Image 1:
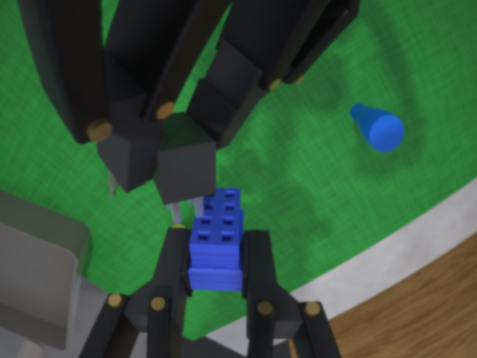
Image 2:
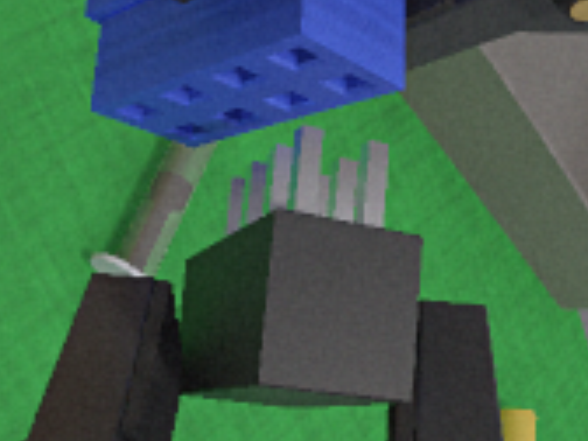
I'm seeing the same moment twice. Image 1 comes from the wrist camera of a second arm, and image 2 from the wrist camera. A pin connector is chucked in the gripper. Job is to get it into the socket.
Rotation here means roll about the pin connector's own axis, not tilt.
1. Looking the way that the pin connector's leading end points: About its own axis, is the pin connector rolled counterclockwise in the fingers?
no
